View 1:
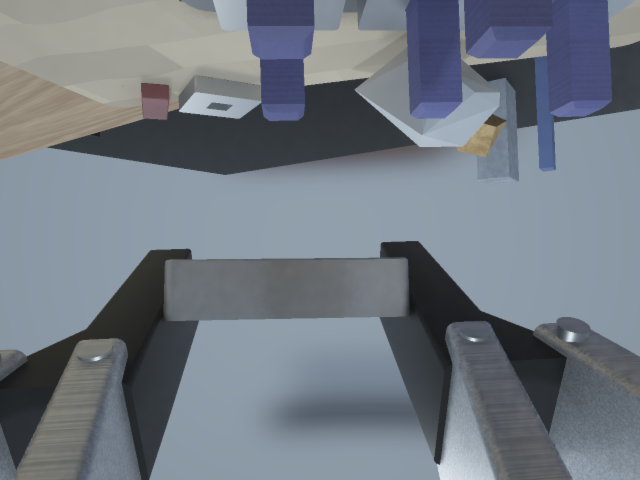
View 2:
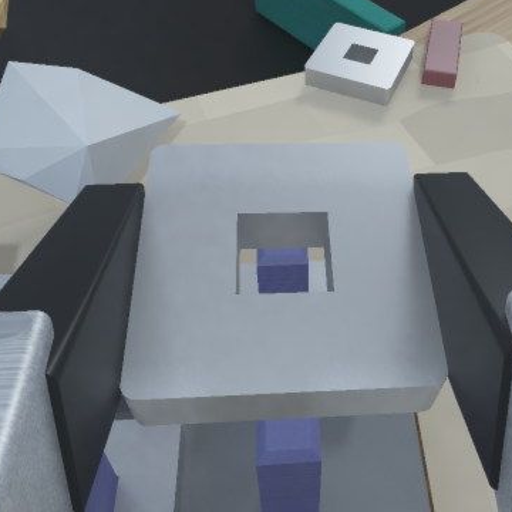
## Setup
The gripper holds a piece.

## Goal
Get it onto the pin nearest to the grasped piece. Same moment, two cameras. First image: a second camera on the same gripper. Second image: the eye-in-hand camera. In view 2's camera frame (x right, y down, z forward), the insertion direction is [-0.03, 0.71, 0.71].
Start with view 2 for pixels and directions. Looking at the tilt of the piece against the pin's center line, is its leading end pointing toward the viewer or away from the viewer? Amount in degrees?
away, 5.9°
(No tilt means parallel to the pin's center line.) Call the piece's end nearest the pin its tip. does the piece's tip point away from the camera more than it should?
yes
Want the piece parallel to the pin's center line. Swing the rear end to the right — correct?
no
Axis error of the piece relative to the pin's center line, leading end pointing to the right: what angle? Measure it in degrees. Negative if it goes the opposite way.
-1.5
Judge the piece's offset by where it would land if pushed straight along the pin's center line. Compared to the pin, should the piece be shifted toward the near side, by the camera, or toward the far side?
Toward the near side, 3 mm.
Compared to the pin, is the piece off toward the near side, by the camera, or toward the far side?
Toward the far side, 3 mm.
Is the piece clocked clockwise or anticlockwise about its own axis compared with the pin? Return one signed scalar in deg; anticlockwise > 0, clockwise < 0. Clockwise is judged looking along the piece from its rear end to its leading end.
0.0
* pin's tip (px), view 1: [281, 50]
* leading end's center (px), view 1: [288, 266]
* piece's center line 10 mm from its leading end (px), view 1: [288, 312]
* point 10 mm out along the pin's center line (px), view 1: [283, 96]
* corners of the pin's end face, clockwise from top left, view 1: [258, 40], [304, 40], [303, 59], [261, 59]
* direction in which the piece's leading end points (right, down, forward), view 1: [-0.02, -0.99, 0.12]
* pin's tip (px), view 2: [287, 427]
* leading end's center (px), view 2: [283, 285]
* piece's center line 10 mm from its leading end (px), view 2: [283, 252]
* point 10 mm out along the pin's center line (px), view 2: [287, 405]
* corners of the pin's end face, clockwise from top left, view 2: [265, 406], [309, 404], [311, 448], [265, 451]
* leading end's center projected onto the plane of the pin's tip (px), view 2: [287, 412]
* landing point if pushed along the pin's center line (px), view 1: [281, 56]
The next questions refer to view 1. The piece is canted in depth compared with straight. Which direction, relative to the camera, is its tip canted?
Away from the camera
